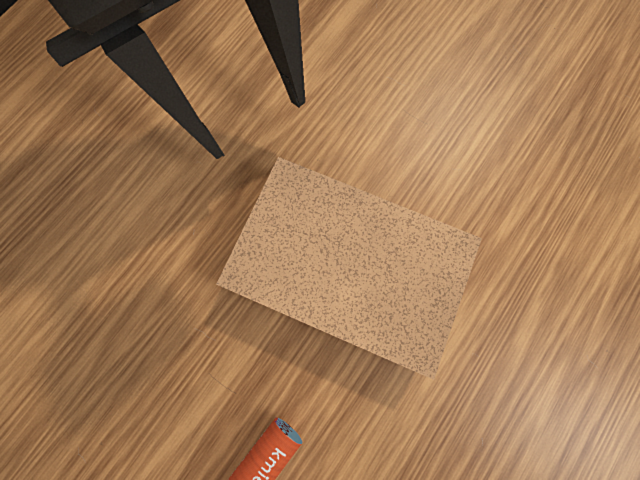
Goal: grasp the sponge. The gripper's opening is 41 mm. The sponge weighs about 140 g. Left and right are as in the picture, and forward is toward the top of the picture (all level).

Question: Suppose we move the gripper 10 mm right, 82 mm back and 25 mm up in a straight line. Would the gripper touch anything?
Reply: No
